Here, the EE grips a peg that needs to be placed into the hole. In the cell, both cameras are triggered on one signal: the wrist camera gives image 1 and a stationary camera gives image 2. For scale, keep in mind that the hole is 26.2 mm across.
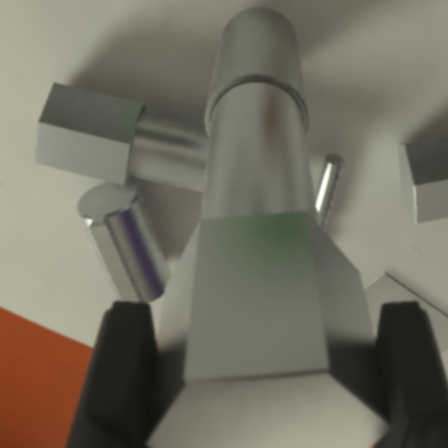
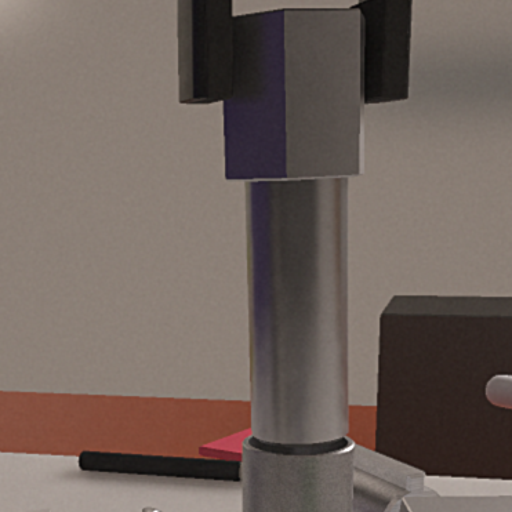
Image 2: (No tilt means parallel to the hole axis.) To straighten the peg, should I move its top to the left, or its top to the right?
Top to the right
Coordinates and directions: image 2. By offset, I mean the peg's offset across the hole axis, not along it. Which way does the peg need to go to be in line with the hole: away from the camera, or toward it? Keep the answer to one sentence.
It needs to go away from the camera.
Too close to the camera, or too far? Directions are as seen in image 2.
Too close.
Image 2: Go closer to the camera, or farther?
Farther.
